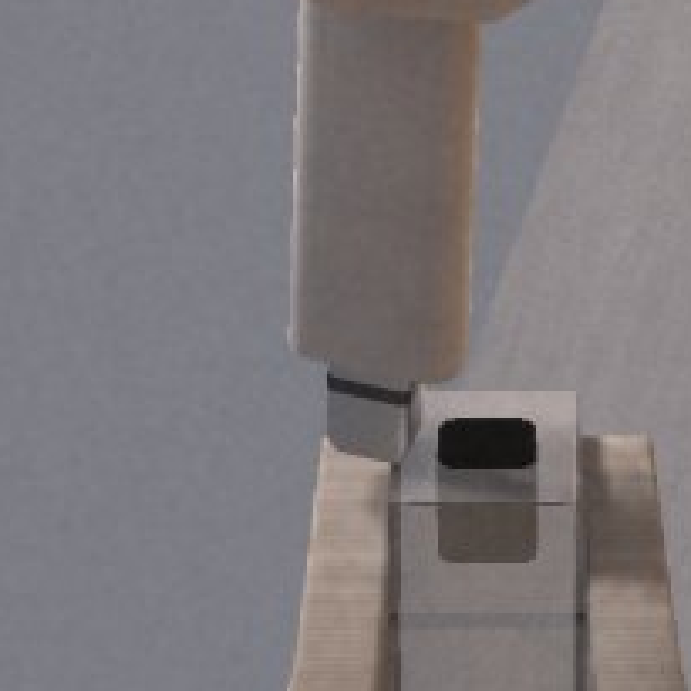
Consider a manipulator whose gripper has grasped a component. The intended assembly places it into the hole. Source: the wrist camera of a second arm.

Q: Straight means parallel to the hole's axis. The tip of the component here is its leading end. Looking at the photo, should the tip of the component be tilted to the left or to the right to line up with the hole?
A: To the right.
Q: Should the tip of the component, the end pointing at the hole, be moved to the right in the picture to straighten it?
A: Yes
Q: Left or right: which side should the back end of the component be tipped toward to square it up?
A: Left
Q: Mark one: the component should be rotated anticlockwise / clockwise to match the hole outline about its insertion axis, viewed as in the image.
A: anticlockwise
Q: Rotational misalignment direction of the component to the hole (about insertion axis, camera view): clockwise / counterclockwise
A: clockwise
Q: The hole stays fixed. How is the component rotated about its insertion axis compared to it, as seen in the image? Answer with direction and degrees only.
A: clockwise 15 degrees
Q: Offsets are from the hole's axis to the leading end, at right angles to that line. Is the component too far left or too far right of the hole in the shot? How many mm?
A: Left, 7.7 mm
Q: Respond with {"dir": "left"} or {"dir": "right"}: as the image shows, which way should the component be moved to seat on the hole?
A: {"dir": "right"}
